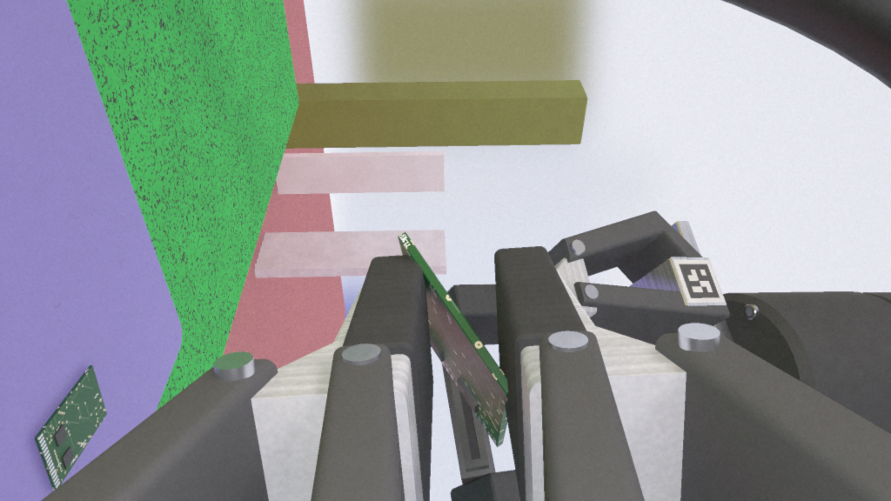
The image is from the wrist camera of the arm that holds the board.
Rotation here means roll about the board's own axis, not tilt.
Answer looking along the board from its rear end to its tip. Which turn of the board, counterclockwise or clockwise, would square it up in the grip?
clockwise
